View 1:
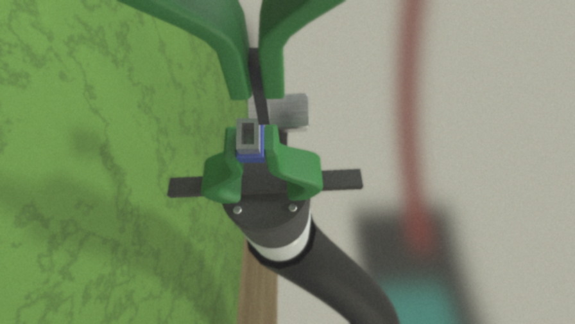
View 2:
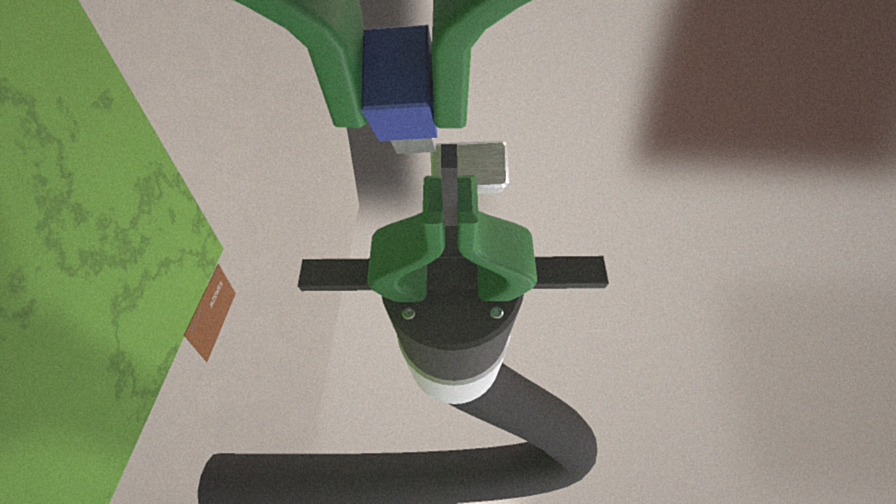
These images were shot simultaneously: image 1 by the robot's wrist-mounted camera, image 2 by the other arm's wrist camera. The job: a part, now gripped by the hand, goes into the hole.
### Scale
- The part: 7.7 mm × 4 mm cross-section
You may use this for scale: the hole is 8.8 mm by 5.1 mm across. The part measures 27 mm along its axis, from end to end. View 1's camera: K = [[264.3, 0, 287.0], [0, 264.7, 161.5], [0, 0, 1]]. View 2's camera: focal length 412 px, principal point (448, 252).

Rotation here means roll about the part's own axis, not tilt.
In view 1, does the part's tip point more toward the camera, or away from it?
Away
